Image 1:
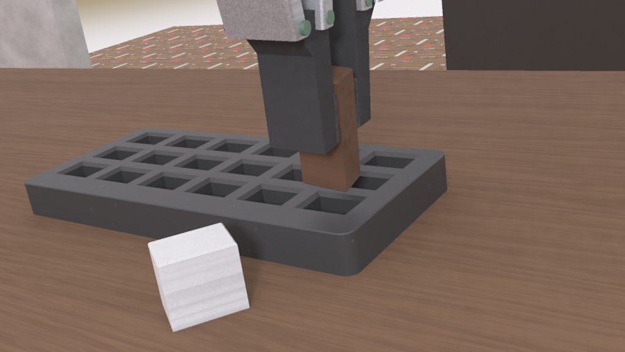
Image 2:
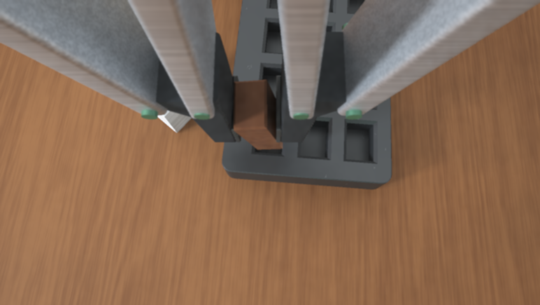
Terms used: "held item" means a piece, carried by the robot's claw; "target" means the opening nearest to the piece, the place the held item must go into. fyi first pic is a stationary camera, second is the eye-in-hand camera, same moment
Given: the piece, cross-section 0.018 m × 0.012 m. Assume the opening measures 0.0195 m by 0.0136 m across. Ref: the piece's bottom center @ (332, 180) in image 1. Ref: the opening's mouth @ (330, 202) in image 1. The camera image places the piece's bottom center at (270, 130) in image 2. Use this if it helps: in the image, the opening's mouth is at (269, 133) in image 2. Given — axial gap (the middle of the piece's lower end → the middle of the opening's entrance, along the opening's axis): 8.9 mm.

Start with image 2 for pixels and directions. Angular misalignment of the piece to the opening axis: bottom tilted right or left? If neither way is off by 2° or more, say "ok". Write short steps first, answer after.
Bottom at (270, 130)
30 mm back along its center line: (257, 114)
If it were straight, that would be at (269, 105)
The difference has a component of 12.1 px left
At about 2.54 px/mm, that's 12.1 / 2.54 = 4.8 mm
Its upper end leans asin(4.8 / 30) = 9° that way, so its bottom points right
=> Right
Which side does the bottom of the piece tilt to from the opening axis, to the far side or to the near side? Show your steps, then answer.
Bottom at (270, 130)
30 mm back along its center line: (257, 114)
If it were straight, that would be at (269, 105)
The difference has a component of 8.9 px to the near side
At about 2.34 px/mm, that's 8.9 / 2.34 = 3.8 mm
Its upper end leans asin(3.8 / 30) = 7° that way, so its bottom points to the far side
=> Far side
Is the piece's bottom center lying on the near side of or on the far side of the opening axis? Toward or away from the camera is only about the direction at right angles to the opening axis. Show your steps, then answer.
Image 2: bottom at (270, 130), opening at (269, 133)
Image 1: bottom at (332, 180), opening at (330, 202)
Let g be the gap along the axis, d the offset away from image 2's camera, and s the offset to the right in image 2
s ≈ 0.2 mm
In image 2 it looks 1.4 mm out along the axis: 0.33 g + 0.94 d = 1.4
In image 1 it looks 7.9 mm out along the axis: 0.92 g + 0.19 d + 0.34 s = 7.9
Solving: g = 8.8 mm, d = -1.6 mm
=> Near side
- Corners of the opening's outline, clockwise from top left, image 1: (299, 206), (319, 192), (362, 198), (343, 212)
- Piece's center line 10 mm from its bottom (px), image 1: (329, 157)
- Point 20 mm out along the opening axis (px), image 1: (323, 152)
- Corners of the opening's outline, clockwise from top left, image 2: (258, 115), (284, 116), (281, 153), (254, 151)
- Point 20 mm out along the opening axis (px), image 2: (269, 119)
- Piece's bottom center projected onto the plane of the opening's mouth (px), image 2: (270, 136)
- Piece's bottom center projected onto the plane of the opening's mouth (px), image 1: (335, 202)
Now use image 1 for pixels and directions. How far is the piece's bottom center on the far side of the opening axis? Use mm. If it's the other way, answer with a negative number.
-0.6
